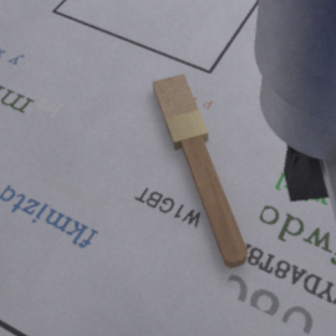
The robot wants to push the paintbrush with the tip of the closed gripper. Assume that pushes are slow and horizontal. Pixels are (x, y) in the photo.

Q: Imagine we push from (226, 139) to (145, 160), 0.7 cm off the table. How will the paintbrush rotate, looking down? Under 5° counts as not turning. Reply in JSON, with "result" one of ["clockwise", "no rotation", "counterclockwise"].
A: {"result": "counterclockwise"}
